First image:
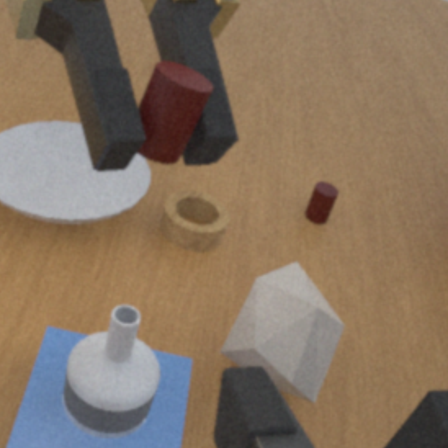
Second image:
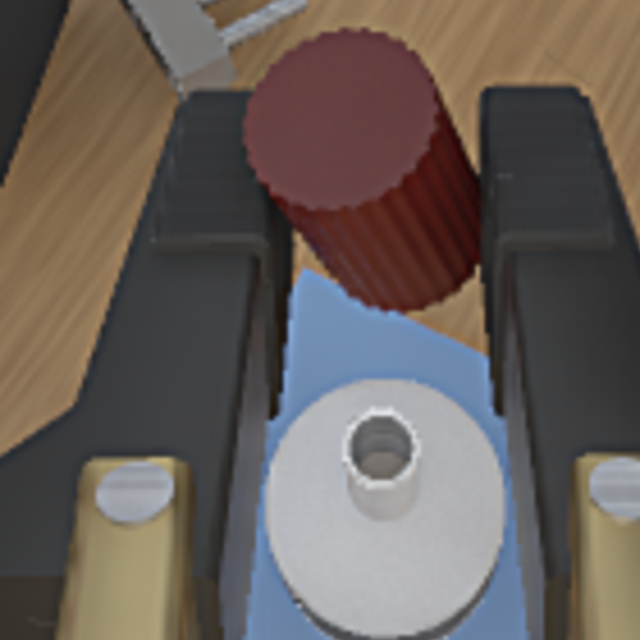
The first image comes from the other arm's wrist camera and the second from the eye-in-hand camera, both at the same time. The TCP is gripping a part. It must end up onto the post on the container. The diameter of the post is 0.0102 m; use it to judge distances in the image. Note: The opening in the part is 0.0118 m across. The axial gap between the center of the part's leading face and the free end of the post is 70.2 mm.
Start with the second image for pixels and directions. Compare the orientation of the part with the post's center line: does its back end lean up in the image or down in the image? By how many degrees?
1° up
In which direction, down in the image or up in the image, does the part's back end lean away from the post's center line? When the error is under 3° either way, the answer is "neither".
neither
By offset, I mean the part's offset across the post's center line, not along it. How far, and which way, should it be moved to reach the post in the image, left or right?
3.6 mm left
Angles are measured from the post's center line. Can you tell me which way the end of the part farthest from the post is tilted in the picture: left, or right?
Left
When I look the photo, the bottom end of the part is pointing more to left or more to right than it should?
right
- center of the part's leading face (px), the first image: [152, 147]
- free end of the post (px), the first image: [126, 315]
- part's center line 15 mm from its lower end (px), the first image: [173, 101]
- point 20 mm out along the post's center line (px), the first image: [135, 273]
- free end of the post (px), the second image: [381, 447]
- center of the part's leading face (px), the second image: [405, 228]
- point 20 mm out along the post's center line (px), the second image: [377, 404]
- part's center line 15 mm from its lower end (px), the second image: [364, 158]
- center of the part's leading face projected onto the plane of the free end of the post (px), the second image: [408, 433]
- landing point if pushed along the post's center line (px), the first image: [118, 320]
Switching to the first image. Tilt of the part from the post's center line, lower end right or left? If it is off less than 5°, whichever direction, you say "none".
left
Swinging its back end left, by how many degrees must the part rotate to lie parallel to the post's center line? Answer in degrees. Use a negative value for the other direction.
12
